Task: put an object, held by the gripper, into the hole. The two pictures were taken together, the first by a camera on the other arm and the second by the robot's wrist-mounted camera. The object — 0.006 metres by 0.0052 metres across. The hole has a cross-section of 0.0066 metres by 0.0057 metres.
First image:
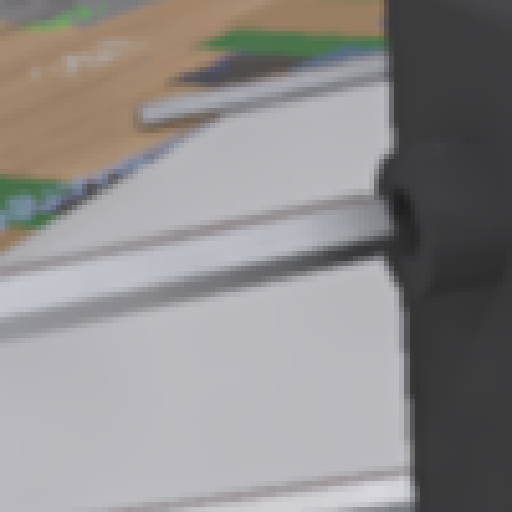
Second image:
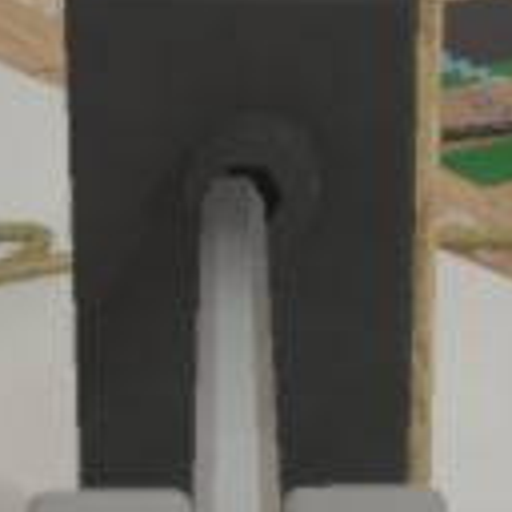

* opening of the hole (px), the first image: (402,226)
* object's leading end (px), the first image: (378,223)
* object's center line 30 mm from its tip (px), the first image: (63,292)
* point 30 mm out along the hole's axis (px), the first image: (68,283)
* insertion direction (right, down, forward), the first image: [0.91, -0.14, 0.38]
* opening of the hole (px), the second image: (248,197)
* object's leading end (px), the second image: (232,201)
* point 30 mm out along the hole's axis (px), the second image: (201,323)
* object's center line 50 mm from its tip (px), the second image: (236,441)
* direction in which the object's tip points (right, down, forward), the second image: [-0.02, -0.29, 0.96]
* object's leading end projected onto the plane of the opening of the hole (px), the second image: (235,194)
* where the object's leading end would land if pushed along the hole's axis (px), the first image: (396,220)

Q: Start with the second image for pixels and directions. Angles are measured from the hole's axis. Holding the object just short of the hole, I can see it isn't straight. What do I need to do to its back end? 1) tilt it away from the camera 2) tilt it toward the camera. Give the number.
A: 1

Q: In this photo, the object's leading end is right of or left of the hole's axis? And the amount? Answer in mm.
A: left, 1.3 mm

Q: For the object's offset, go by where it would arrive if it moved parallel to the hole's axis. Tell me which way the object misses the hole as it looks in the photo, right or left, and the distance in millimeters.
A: Left, 1.3 millimeters

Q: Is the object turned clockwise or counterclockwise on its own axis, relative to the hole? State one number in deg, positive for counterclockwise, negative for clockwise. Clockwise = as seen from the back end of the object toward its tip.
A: 0

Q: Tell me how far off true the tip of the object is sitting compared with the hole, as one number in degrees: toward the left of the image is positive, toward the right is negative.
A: 8°
